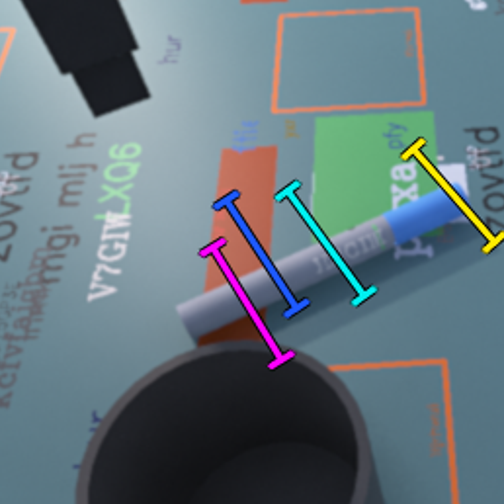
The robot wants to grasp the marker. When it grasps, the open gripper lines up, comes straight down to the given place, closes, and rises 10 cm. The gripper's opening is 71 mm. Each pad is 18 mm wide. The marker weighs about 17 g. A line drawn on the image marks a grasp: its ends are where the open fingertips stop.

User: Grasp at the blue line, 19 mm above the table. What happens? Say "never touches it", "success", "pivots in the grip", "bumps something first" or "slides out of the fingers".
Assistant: never touches it
